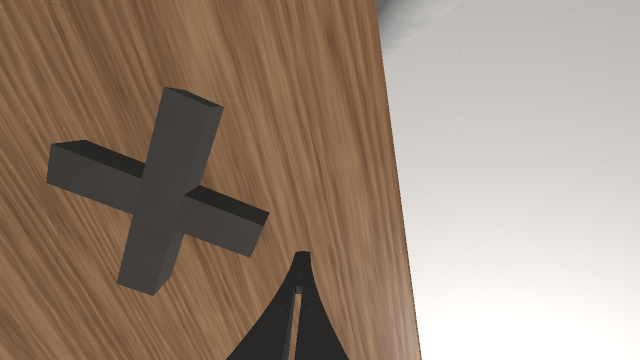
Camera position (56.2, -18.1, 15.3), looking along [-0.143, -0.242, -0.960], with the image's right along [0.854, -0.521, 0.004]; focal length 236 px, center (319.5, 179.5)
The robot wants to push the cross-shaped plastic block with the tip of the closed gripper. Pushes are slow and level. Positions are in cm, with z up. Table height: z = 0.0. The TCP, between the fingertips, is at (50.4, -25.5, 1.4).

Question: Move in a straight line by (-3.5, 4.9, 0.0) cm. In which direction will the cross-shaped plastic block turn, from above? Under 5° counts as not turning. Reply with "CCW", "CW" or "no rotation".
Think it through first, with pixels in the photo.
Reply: The push goes from (303, 254) to (215, 222).
In the photo, it goes mostly left.
The center of mass is at (168, 199). Projected to the push's height, it's at (163, 201).
The push's line passes through the center of mass.
Pushing left, through the center of mass, slides it with almost no turn.
Answer: no rotation
